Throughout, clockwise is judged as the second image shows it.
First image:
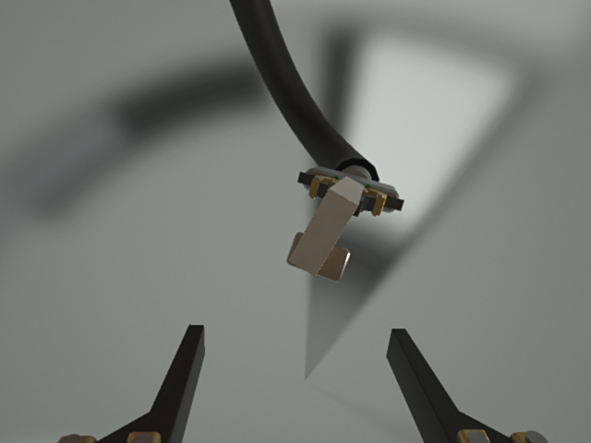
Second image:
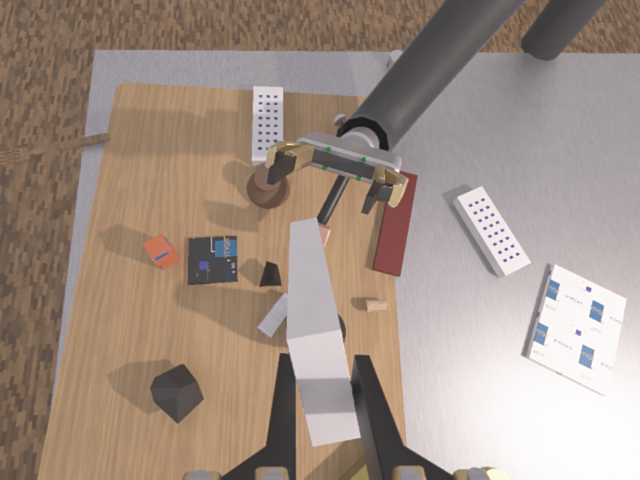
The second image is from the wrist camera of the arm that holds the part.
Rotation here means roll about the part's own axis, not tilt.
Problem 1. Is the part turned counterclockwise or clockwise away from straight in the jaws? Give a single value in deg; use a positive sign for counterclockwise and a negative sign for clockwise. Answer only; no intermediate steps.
14

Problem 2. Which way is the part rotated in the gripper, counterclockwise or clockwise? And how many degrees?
counterclockwise, 14 deg

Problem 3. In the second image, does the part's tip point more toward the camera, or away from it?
away
